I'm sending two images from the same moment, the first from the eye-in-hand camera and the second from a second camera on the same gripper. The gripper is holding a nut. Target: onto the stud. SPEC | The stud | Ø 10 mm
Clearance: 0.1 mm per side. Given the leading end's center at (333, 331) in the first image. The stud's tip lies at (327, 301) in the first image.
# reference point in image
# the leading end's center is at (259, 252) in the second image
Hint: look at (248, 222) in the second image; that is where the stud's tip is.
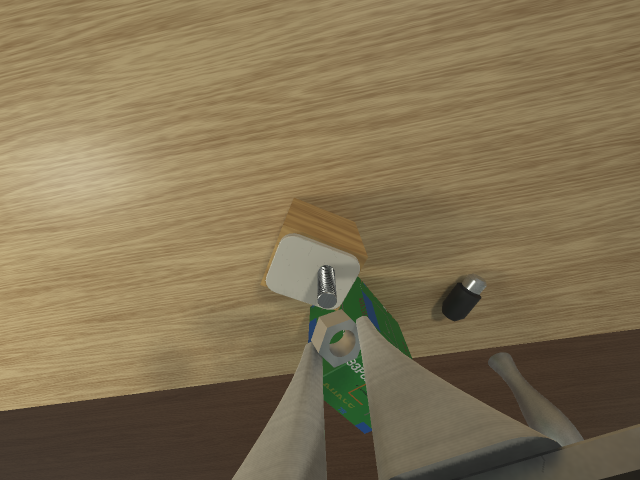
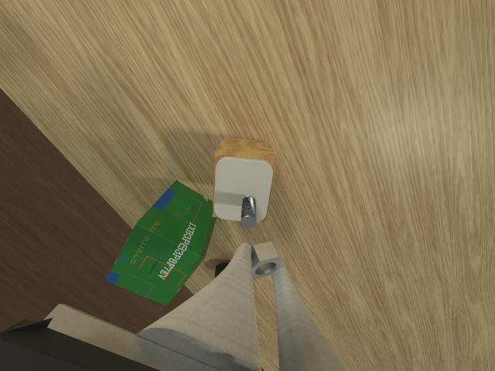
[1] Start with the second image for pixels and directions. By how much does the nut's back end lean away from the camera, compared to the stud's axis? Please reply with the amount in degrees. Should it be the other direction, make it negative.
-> 17

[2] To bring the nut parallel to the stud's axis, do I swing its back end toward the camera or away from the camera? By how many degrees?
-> Toward, 17°

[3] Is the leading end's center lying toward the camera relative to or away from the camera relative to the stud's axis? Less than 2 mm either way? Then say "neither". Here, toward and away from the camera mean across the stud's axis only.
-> neither

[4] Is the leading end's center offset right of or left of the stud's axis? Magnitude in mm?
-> Right, 5.5 mm

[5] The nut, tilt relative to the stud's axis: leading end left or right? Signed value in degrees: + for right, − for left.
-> -19
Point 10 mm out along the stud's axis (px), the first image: (327, 315)
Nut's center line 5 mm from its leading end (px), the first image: (338, 338)
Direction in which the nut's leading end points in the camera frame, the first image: [-0.35, -0.16, 0.92]
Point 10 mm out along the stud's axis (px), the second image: (248, 232)
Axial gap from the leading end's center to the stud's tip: 24.9 mm
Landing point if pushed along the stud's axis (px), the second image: (257, 222)
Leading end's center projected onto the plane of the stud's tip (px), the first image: (330, 292)

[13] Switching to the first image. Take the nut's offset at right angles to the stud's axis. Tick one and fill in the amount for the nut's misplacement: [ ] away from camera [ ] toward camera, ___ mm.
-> Toward camera, 5.1 mm
